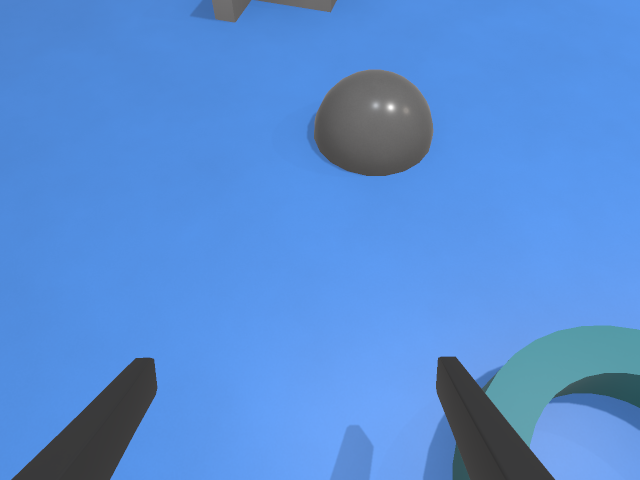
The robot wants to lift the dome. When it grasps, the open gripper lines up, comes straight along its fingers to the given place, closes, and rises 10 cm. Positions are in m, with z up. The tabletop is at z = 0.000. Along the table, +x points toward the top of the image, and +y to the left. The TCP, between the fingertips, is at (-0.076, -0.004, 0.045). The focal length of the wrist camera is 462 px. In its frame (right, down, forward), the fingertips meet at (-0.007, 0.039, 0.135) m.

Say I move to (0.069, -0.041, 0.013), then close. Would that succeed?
Yes.

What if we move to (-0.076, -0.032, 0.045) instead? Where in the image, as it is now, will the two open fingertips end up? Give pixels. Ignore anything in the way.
(251, 373) and (532, 372)

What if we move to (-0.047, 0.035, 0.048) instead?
(49, 281) and (303, 280)

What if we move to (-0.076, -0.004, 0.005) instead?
(188, 410) and (413, 409)
